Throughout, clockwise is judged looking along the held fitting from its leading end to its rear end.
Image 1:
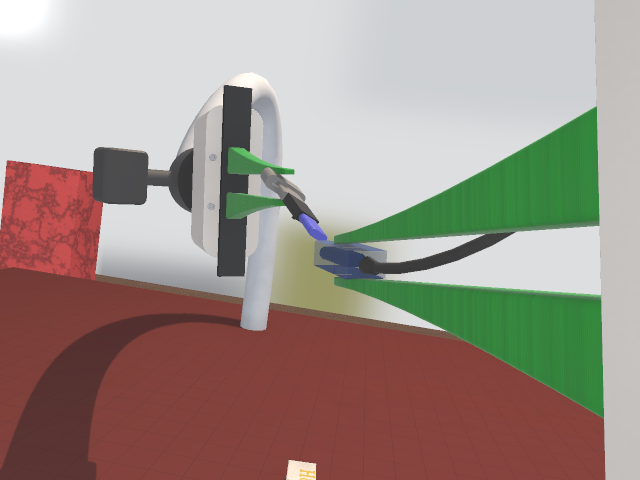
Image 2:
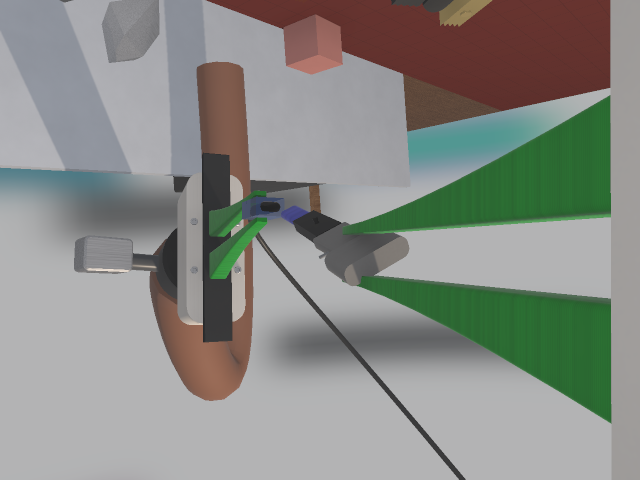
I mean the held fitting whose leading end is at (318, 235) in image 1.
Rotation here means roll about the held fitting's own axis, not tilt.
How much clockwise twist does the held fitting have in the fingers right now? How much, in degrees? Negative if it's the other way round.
30
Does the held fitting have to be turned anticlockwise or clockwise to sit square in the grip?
anticlockwise
